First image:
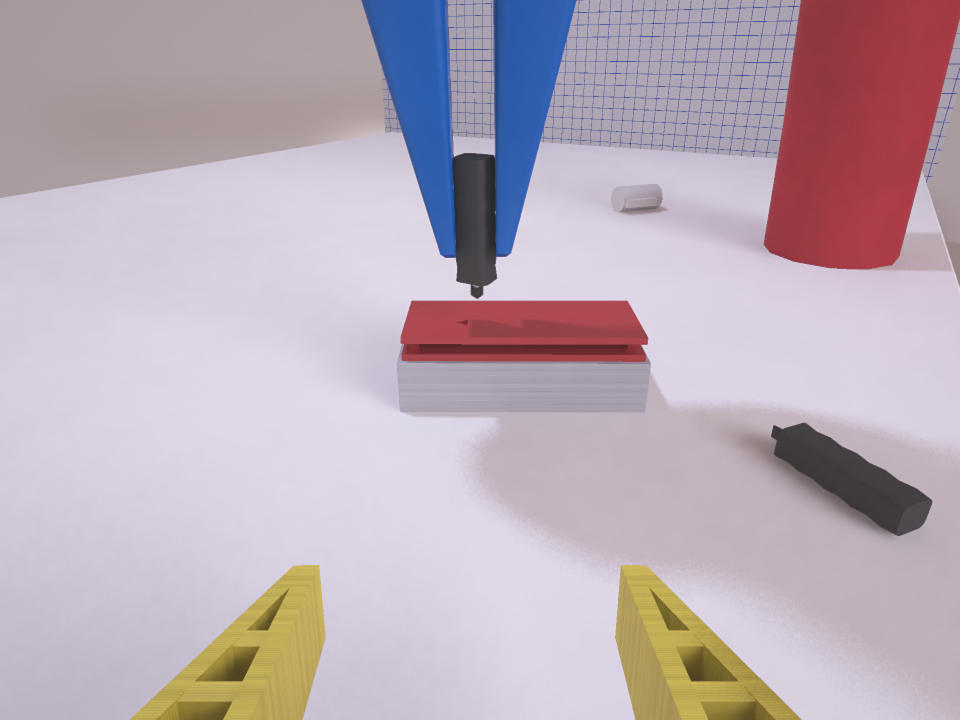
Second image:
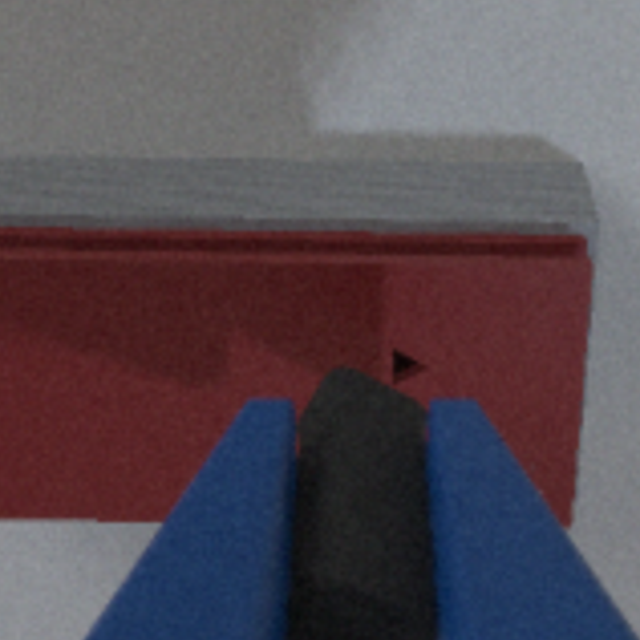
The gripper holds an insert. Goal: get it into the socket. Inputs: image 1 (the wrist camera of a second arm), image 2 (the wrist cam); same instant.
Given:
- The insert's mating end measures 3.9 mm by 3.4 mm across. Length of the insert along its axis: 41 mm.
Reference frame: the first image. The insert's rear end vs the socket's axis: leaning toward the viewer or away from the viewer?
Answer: Toward
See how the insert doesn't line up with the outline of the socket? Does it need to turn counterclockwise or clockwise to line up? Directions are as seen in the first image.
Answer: counterclockwise
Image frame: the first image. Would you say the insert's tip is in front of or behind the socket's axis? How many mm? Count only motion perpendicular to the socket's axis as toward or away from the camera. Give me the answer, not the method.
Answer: 2 mm in front
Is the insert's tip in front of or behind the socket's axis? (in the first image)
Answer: In front
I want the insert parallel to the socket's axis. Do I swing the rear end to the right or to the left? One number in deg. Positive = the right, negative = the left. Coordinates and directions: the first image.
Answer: 1
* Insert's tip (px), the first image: (477, 296)
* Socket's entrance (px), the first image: (463, 322)
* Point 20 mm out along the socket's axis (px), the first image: (462, 259)
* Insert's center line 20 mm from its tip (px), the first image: (475, 231)
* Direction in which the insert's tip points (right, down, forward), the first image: [0.02, 0.88, 0.48]
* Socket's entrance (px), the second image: (405, 367)
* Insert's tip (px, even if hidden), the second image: (361, 396)
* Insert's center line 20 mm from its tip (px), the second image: (361, 501)
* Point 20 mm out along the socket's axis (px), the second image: (405, 471)
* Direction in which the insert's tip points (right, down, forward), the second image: [0.00, -0.44, 0.90]
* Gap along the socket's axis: 9 mm
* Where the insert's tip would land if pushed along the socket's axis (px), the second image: (363, 352)
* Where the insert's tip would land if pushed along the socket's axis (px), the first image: (477, 324)
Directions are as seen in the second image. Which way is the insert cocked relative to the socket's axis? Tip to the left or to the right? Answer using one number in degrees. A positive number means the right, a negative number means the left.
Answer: -1
